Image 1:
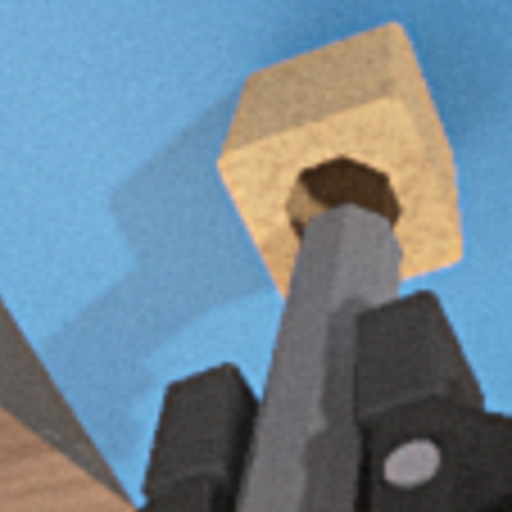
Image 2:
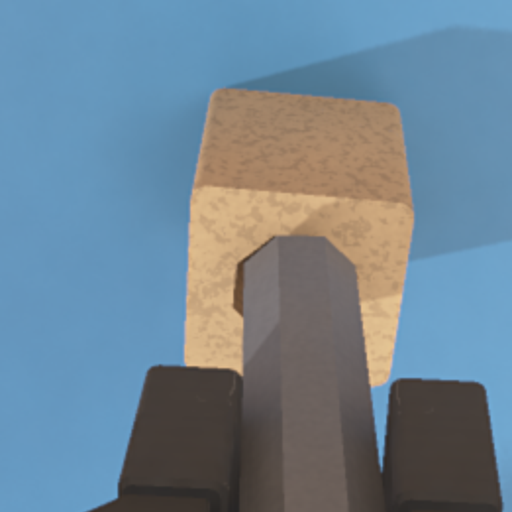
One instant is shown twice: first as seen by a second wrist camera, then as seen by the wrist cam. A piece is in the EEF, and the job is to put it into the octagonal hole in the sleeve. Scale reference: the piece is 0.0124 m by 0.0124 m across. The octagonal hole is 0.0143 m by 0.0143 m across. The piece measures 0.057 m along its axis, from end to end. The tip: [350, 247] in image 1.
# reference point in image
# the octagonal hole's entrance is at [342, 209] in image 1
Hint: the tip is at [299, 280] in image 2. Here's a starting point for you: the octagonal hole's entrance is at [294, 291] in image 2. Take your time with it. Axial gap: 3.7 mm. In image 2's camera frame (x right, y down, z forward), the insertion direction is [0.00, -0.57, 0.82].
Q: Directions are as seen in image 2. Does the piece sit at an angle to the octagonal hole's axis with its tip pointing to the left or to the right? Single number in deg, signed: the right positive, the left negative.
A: -2.3
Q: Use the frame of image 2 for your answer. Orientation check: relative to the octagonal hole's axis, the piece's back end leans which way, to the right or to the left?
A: Right
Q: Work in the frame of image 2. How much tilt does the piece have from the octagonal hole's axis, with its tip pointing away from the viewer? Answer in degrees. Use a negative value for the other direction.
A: -0.7
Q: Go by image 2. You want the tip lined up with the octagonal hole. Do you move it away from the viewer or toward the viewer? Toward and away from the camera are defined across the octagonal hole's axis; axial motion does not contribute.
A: Away
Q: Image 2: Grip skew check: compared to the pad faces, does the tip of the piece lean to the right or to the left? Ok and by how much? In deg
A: Left, 3.9°
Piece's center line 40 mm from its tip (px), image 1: [316, 455]
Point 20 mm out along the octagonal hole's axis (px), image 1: [334, 292]
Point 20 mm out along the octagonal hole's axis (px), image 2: [291, 390]
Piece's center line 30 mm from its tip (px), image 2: [307, 447]
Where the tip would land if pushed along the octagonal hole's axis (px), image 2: [299, 264]
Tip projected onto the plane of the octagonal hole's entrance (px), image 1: [351, 233]
